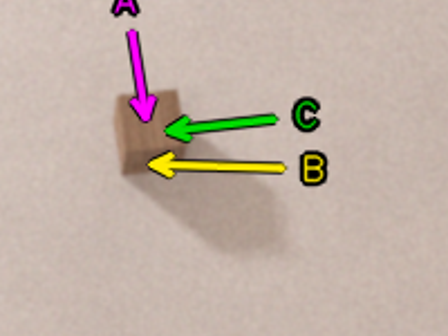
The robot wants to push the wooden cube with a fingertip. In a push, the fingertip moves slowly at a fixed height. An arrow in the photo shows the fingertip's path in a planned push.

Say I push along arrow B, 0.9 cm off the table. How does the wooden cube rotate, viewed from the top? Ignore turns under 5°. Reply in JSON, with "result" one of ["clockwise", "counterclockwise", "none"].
{"result": "clockwise"}
